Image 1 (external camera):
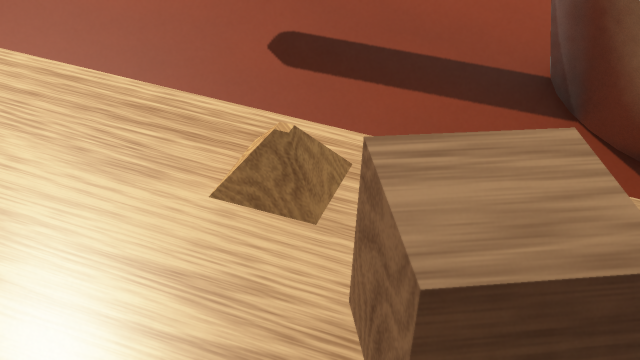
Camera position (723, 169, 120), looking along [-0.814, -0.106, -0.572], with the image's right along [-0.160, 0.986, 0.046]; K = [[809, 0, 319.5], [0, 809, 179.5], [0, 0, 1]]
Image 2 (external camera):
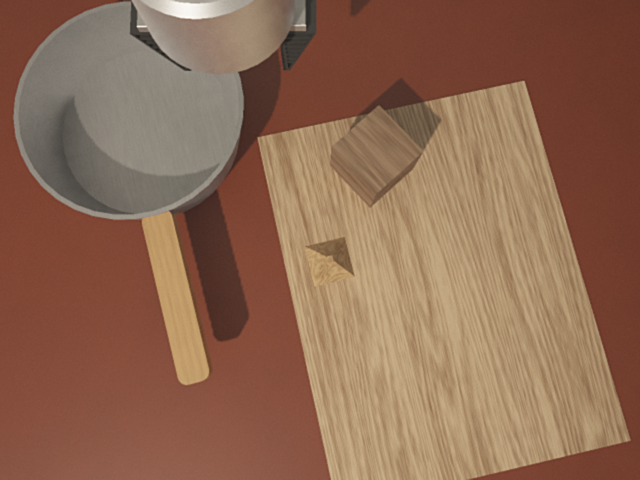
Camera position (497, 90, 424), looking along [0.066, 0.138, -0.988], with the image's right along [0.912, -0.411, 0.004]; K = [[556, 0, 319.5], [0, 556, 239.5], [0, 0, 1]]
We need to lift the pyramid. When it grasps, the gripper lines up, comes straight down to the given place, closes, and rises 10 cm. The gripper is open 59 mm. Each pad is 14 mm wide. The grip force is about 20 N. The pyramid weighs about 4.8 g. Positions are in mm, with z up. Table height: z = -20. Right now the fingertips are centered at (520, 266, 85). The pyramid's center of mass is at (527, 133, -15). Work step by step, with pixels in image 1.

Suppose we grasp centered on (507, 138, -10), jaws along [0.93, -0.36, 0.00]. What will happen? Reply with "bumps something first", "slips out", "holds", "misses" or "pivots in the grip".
Open fingertips: (258, 164) and (356, 84)
Their height above the table: 10 mm
Way in: a finger hits the pyramid at (244, 160).
Answer: bumps something first
